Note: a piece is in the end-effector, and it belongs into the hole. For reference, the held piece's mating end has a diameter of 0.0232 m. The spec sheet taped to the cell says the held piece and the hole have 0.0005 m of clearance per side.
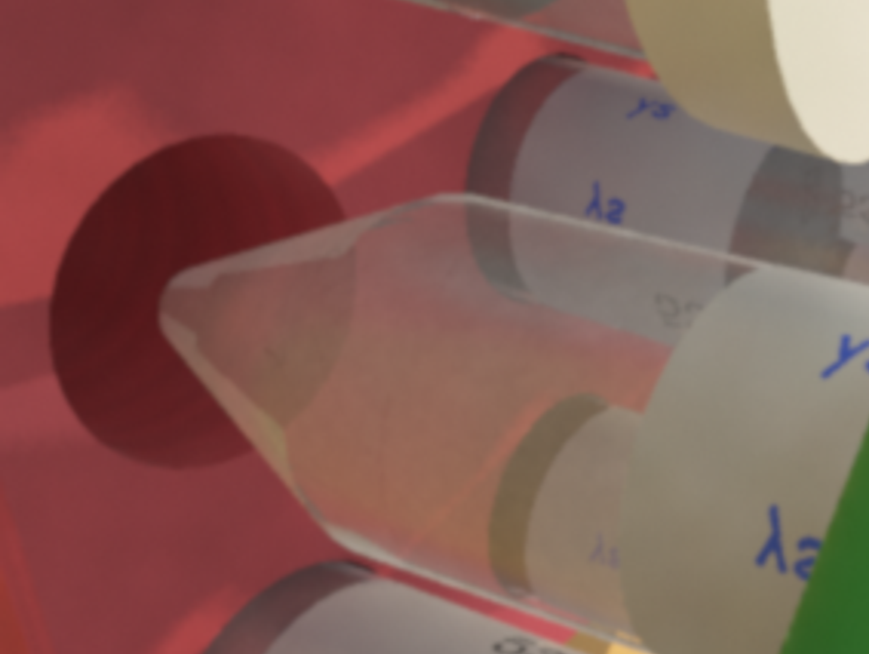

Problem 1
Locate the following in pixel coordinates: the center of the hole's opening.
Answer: [223, 306]
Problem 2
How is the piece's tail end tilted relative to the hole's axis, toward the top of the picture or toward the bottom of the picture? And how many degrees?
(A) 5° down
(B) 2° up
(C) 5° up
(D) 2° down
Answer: B
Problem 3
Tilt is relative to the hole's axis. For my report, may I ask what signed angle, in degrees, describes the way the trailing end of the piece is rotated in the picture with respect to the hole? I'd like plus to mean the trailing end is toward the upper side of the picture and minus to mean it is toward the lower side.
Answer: +2°
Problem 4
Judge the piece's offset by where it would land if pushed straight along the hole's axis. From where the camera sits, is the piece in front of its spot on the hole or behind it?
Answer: in front
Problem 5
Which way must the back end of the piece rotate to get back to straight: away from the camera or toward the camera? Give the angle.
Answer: Away from the camera, 5°
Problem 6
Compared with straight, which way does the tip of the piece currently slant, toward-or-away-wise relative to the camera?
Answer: Away from the camera
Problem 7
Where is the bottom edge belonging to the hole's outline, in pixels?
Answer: [157, 467]
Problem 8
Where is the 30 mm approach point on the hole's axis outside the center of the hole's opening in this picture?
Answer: [591, 429]
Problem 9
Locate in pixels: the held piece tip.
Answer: [201, 309]
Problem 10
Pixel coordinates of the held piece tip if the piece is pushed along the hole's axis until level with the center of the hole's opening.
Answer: [181, 302]
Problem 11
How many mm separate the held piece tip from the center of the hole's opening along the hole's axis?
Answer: 1.7 mm
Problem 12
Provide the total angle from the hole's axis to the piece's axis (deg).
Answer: 5°
